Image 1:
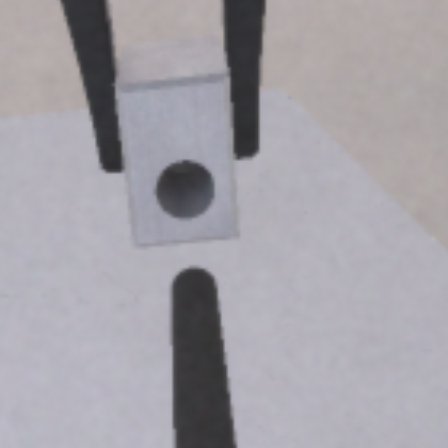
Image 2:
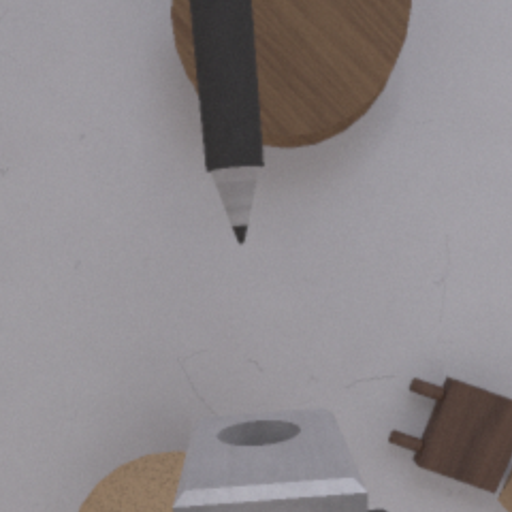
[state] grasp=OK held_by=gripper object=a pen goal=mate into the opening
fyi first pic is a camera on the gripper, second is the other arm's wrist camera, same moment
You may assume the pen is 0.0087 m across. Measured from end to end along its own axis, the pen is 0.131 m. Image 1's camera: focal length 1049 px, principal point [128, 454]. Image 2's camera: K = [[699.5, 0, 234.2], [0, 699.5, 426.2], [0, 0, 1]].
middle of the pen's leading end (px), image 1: [192, 269]
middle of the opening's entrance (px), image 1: [185, 190]
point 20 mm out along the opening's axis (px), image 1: [187, 218]
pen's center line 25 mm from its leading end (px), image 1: [195, 318]
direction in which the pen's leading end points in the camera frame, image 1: [0.03, -0.51, 0.86]
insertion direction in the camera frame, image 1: [0.03, -0.51, 0.86]
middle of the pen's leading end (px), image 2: [241, 243]
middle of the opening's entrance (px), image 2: [258, 432]
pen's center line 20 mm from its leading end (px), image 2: [229, 102]
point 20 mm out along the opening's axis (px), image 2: [247, 302]
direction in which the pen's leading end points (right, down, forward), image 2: [0.09, 0.95, 0.29]
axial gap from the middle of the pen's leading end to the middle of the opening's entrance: 2.8 cm
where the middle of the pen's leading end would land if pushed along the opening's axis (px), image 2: [256, 418]
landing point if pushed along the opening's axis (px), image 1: [189, 224]
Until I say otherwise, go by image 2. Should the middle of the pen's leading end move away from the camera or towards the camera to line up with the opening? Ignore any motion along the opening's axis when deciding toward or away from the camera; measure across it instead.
towards
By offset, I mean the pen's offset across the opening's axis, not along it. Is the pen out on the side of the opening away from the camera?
Yes
